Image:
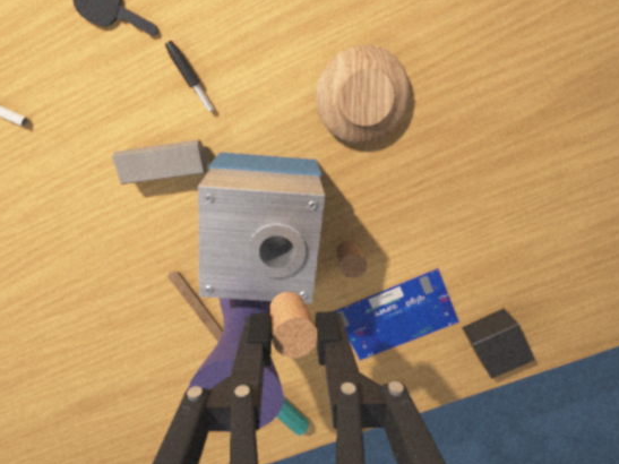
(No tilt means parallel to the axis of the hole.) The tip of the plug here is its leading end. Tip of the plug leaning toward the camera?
No

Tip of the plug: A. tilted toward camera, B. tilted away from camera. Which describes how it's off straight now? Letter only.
B

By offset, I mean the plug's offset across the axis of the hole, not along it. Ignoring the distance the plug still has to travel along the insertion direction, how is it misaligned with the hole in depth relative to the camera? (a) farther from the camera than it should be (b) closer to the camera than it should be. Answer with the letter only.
a

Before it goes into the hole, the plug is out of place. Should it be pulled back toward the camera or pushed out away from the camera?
Pulled back

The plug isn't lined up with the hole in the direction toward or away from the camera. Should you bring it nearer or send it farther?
Nearer

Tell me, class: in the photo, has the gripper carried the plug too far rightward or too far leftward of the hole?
It has carried it too far rightward.

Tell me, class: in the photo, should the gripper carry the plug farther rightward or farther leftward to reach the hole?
It should carry it farther leftward.

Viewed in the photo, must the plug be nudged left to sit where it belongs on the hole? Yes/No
Yes

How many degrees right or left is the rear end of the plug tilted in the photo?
7° right.

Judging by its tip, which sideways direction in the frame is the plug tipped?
Left

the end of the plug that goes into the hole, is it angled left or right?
left
